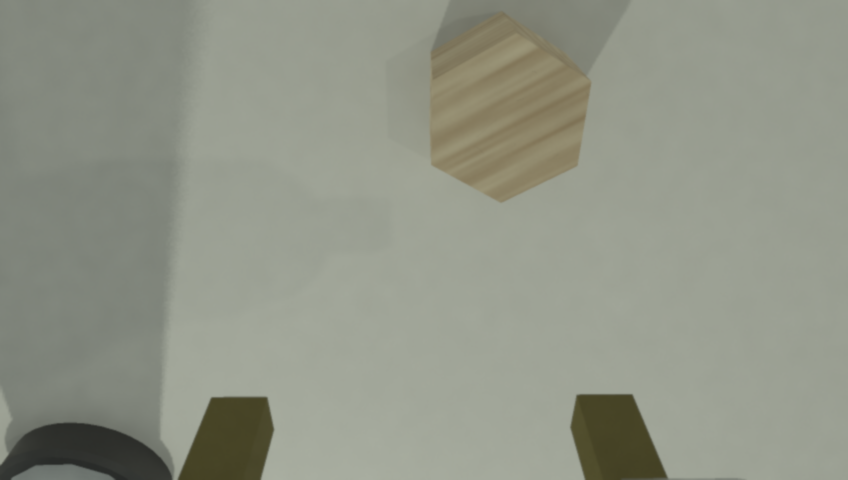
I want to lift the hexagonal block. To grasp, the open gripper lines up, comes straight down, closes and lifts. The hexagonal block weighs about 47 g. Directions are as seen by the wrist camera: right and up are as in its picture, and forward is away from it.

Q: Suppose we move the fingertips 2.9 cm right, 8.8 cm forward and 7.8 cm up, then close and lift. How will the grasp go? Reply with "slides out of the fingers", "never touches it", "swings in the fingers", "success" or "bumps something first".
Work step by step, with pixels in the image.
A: Open fingertips: (411, 130) and (586, 129)
Their height above the table: 0.9 cm
Way in: clear.
The fingers overlap it by 2.7 cm from their tips.
Width at the pads: 4.9 cm
Once gripped, the pads press on it head-on.
Weight: about 47 g
Center of mass: (501, 106), 1.3 cm horizontally from the middle of where it's gripped
The pads can hold that.
Answer: success
